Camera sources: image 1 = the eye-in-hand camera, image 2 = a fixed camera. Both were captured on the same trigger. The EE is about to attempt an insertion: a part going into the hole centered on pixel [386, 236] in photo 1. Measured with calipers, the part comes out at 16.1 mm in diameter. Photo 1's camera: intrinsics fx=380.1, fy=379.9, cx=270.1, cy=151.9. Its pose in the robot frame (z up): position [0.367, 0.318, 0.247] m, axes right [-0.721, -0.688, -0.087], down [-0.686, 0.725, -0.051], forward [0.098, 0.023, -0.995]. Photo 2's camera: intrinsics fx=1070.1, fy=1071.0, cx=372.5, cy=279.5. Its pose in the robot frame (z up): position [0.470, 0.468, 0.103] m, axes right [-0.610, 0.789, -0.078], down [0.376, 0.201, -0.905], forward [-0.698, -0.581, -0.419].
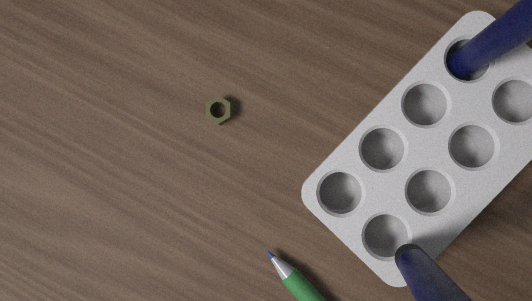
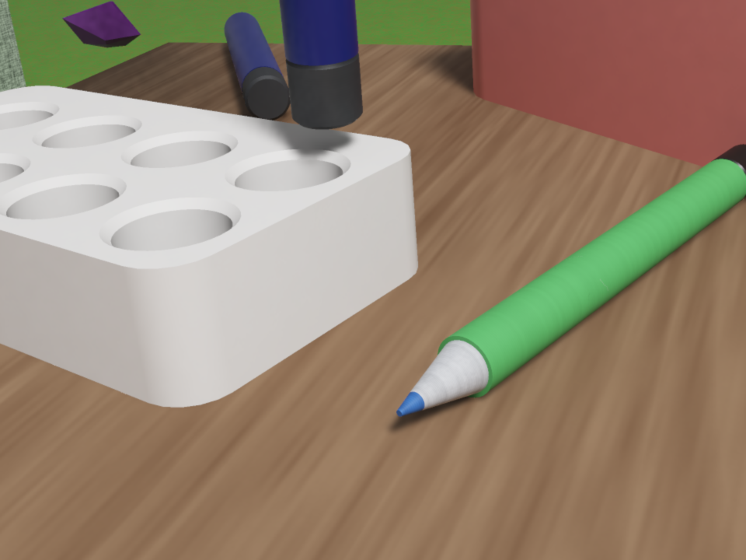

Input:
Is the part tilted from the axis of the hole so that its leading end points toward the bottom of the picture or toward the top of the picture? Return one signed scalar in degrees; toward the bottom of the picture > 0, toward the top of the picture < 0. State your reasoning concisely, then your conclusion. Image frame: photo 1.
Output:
Leading end at (410, 258)
50 mm back along its center line: (431, 286)
If it were straight, that would be at (444, 286)
The difference has a component of 0.5 px toward the bottom of the picture
At about 2.53 px/mm, that's 0.5 / 2.53 = 0.2 mm
Its rear end leans asin(0.2 / 50) = 0° that way
So: 0
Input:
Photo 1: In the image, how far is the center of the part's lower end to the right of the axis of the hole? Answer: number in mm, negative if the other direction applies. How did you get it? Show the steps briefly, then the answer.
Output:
Leading end at (410, 258), hole at (386, 236)
Gap along the axis ≈ 7.7 mm
Pushed straight in, it lands at (406, 255)
Its miss has a component of 19.2 px to the right
Scale that way ≈ 1.85 px/mm
Offset = 19.2 / 1.85 = 10.4 mm
So: 10.4
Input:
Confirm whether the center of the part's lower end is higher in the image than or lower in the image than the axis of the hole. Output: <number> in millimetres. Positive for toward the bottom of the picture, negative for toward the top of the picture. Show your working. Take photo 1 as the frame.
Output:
Leading end at (410, 258), hole at (386, 236)
Gap along the axis ≈ 7.7 mm
Pushed straight in, it lands at (406, 255)
Its miss has a component of 18.6 px toward the bottom of the picture
Scale that way ≈ 1.83 px/mm
Offset = 18.6 / 1.83 = 10.2 mm
So: 10.2
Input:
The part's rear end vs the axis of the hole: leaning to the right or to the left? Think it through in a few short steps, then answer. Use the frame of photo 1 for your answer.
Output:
Leading end at (410, 258)
50 mm back along its center line: (431, 286)
If it were straight, that would be at (444, 286)
The difference has a component of 13.4 px to the left
At about 2.57 px/mm, that's 13.4 / 2.57 = 5.2 mm
Its rear end leans asin(5.2 / 50) = 6° that way, so its leading end points to the right
So: left
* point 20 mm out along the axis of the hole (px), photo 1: (395, 243)
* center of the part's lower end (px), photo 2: (327, 117)
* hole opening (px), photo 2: (287, 169)
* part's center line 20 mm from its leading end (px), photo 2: (319, 30)
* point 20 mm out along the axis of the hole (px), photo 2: (277, 79)
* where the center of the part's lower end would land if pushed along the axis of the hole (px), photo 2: (331, 149)
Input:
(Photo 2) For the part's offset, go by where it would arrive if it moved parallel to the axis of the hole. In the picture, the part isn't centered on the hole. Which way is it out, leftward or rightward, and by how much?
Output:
Rightward, 10.0 mm
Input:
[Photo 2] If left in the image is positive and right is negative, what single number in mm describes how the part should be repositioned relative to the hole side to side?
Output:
+10.0 mm
